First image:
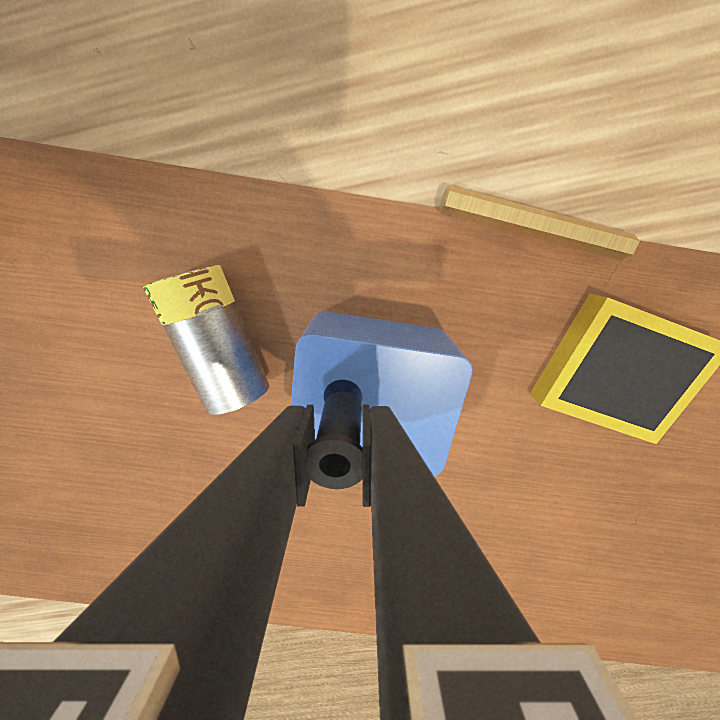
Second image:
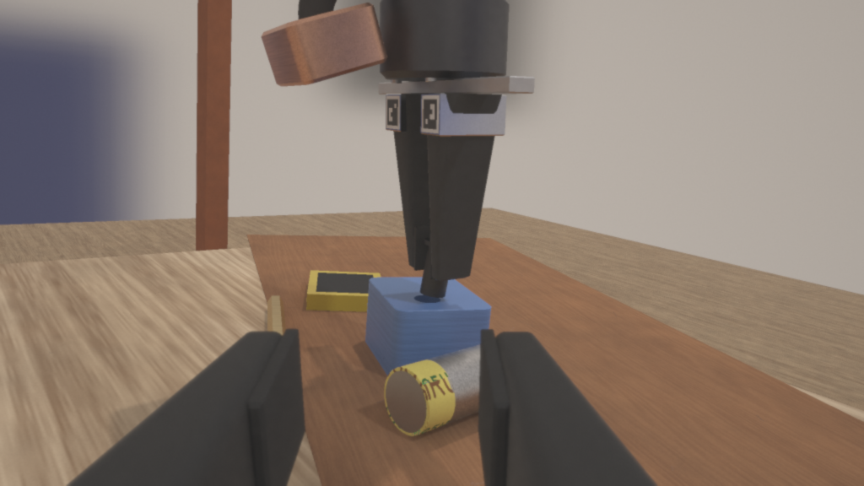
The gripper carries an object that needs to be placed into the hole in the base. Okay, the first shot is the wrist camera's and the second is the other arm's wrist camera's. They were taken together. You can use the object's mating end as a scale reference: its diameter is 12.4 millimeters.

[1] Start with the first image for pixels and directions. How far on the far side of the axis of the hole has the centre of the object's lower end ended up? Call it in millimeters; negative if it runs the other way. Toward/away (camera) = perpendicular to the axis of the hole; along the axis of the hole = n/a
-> 3
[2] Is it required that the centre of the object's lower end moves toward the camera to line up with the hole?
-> Yes
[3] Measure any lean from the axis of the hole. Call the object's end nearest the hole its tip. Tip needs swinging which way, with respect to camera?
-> Away from the camera.
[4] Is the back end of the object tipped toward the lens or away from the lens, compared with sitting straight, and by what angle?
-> Away from the lens, 5.7°
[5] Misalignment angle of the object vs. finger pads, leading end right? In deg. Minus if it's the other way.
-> 1.8
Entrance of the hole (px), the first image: (342, 397)
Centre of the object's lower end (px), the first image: (342, 407)
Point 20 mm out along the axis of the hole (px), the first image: (338, 431)
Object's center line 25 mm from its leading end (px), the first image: (335, 463)
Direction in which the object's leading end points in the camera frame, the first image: [0.03, -0.45, 0.89]
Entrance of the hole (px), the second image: (427, 299)
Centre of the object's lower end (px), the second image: (432, 293)
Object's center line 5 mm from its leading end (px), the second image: (434, 283)
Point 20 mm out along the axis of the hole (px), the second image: (430, 258)
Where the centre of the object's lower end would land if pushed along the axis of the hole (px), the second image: (432, 298)
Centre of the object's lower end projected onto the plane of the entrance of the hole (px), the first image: (343, 404)
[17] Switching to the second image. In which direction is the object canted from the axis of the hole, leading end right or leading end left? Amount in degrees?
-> Left, 5.5 deg
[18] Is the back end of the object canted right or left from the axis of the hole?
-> Right
